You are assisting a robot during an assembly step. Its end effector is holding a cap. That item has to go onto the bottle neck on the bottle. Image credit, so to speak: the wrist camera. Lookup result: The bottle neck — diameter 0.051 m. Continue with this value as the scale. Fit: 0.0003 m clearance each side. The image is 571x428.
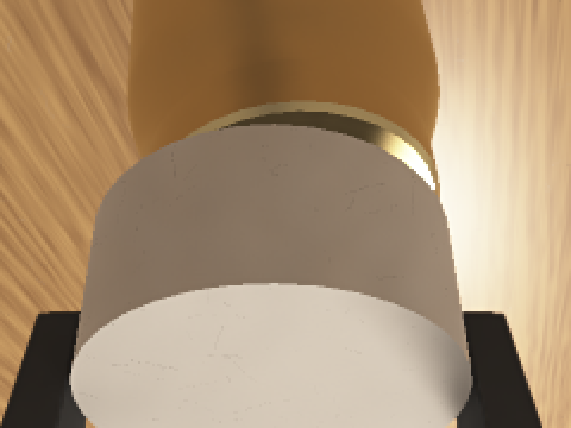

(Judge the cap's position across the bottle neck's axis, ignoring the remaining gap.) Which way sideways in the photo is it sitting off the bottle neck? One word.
left
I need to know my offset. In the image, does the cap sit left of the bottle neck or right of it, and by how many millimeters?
Left of it, 4.0 mm
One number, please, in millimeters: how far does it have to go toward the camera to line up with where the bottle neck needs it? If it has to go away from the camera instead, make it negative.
-5.0 mm
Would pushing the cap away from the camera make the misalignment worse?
No
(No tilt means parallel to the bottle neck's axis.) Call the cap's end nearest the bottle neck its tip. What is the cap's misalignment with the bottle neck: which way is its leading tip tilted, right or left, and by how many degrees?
Right, 2.8 degrees
